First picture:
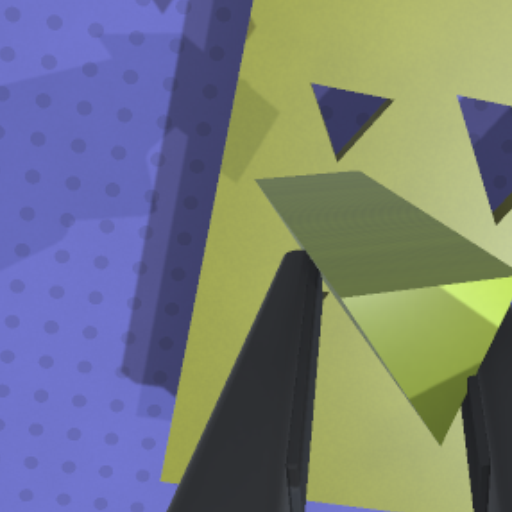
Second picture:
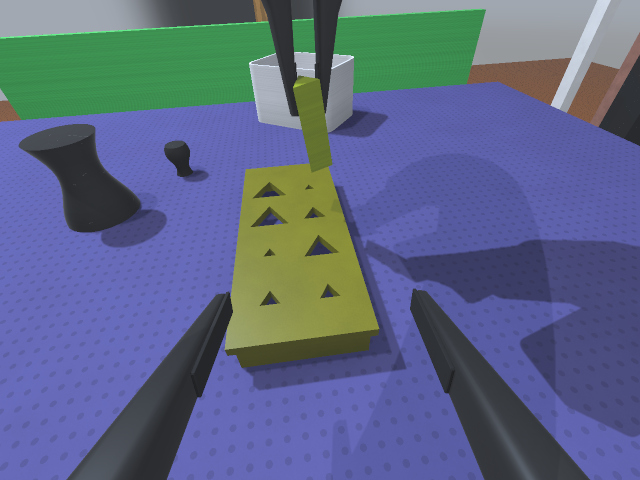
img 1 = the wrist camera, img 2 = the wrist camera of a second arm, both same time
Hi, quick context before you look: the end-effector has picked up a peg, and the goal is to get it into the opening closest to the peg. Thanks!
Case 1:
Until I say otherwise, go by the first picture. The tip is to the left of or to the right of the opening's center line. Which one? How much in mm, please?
left, 8 mm
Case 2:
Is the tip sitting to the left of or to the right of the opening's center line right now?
left
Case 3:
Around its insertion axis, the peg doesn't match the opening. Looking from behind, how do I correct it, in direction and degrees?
Clockwise by 14°
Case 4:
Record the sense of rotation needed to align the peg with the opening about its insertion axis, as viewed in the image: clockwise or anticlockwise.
clockwise
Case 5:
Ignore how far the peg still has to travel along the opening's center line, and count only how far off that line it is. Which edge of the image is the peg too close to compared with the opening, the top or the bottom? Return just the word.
bottom
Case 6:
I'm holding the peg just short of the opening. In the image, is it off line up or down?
down
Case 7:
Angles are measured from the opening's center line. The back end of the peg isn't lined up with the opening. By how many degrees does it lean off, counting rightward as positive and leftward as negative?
+10°
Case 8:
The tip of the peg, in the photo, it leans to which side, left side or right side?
left
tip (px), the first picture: (309, 205)
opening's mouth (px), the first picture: (347, 115)
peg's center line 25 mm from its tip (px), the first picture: (344, 242)
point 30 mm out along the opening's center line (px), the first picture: (359, 151)
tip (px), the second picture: (319, 165)
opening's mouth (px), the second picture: (314, 213)
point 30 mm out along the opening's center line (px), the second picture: (312, 180)
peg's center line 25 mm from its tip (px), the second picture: (313, 135)
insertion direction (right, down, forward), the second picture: [0.04, 0.75, 0.66]
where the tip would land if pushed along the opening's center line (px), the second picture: (321, 207)
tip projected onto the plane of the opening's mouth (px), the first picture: (305, 148)
